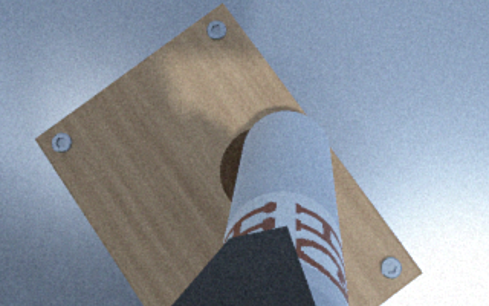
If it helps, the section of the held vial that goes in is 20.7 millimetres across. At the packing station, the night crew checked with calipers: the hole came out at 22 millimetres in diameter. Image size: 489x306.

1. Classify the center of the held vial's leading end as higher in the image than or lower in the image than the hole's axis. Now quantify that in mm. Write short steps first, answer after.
Leading end at x=286, y=151, hole at x=264, y=170
Gap along the axis ≈ 5.1 mm
Pushed straight in, it lands at x=288, y=154
Its miss has a component of 16.3 px up in the image
Scale that way ≈ 4.09 px/mm
Offset = 16.3 / 4.09 = 4.0 mm
So: 4.0 mm higher
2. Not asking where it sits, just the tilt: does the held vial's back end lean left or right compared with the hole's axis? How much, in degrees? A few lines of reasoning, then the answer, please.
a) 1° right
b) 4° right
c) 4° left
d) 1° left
Leading end at x=286, y=151
30 mm back along its center line: x=284, y=194
If it were straight, that would be at x=272, y=134
The difference has a component of 11.2 px right
At about 4.83 px/mm, that's 11.2 / 4.83 = 2.3 mm
Its back end leans asin(2.3 / 30) = 4° that way, so its leading end points left
So: b
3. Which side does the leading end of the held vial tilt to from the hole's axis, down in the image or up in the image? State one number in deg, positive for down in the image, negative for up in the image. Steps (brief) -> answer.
Leading end at x=286, y=151
30 mm back along its center line: x=284, y=194
If it were straight, that would be at x=272, y=134
The difference has a component of 58.9 px down in the image
At about 4.86 px/mm, that's 58.9 / 4.86 = 12.1 mm
Its back end leans asin(12.1 / 30) = 24° that way, so its leading end points up in the image
So: -24
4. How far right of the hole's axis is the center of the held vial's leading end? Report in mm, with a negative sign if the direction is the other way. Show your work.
Leading end at x=286, y=151, hole at x=264, y=170
Gap along the axis ≈ 5.1 mm
Pushed straight in, it lands at x=288, y=154
Its miss has a component of 24.3 px right
Scale that way ≈ 4.07 px/mm
Offset = 24.3 / 4.07 = 6.0 mm
So: +6.0
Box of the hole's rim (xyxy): [219, 126, 308, 216]
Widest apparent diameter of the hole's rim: 90 px
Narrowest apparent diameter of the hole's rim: 88 px
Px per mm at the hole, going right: 4.1
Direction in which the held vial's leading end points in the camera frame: [0.00, -0.21, 0.98]
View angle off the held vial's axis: 17°
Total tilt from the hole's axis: 24°
